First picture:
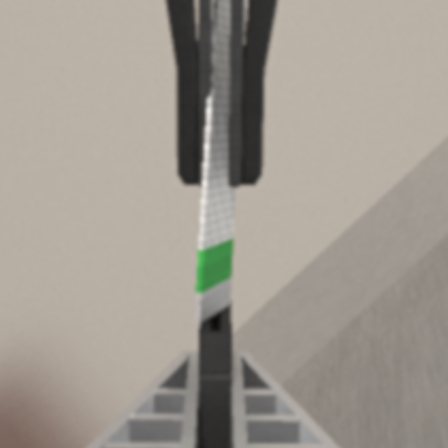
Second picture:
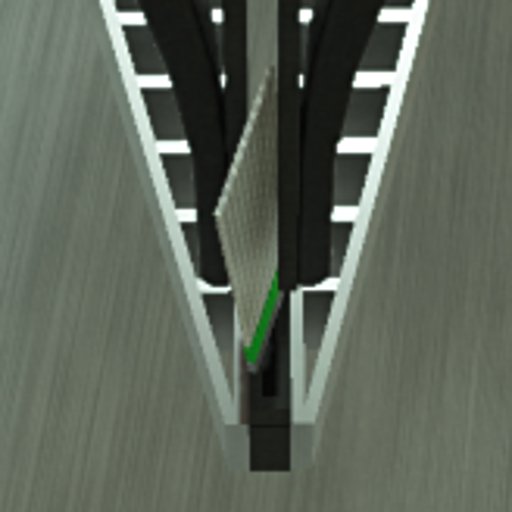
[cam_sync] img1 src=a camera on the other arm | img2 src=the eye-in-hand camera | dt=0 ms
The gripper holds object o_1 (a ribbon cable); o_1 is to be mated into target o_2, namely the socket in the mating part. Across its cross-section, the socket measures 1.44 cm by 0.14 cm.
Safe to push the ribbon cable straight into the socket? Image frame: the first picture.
Not yet. Swing the ribbon cable's back end 3 degrees left and 5 degrees towards the camera, pivoting on its tip. Turn it 19 degrees counterclockwise, as seen from its back end. Move the ribbon cable 2 mm away from the camera. Then guide it straight in.
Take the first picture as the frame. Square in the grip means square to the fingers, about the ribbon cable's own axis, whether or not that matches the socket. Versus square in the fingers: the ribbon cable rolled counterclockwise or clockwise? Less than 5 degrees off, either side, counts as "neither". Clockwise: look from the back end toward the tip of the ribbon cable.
Clockwise
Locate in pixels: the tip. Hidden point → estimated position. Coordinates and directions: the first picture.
(212, 312)
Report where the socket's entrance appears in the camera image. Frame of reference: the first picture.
(215, 314)
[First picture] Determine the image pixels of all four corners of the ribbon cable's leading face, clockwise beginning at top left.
(193, 322), (224, 303), (230, 304), (199, 322)
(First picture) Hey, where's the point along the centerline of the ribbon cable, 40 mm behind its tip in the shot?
(228, 41)
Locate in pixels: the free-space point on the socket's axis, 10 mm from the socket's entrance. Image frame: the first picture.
(216, 246)
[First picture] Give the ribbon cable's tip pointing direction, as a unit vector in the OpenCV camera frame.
[-0.06, 0.99, -0.12]
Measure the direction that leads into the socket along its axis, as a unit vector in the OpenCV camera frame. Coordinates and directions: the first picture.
[-0.01, 1.00, -0.03]
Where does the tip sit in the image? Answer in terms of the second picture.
(272, 314)
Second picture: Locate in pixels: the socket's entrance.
(268, 333)
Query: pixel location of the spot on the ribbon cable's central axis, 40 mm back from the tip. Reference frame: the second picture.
(250, 175)
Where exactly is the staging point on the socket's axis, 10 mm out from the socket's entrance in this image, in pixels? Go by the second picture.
(268, 298)
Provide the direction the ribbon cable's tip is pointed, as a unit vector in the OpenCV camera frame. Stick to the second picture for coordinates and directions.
[0.04, 0.29, 0.96]
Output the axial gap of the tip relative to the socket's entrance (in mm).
1 mm
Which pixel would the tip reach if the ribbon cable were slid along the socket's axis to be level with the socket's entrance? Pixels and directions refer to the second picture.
(272, 317)
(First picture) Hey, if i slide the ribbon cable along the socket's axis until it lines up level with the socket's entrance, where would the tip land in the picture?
(212, 318)
